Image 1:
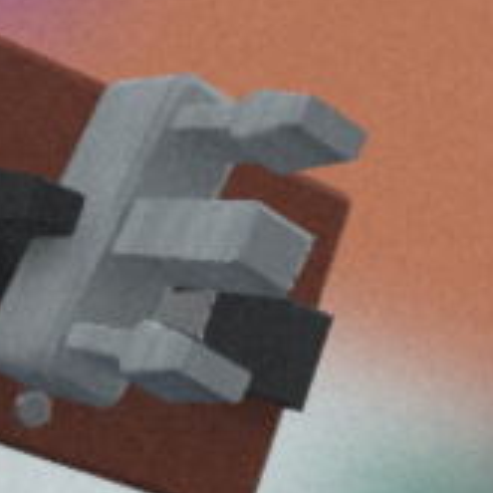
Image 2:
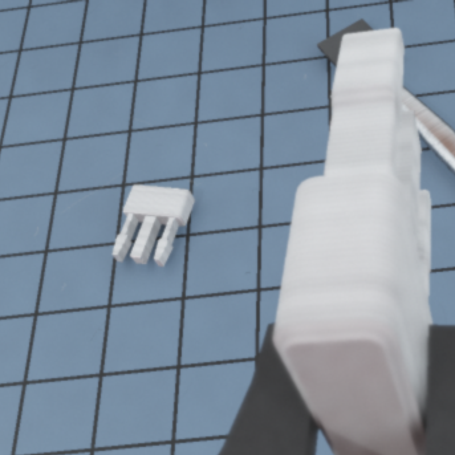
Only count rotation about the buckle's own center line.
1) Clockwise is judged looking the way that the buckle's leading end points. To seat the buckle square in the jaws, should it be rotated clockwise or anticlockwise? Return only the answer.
clockwise

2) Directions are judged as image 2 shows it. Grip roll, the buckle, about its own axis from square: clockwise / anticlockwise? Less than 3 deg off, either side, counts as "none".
anticlockwise

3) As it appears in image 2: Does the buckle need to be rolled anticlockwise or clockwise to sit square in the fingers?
clockwise
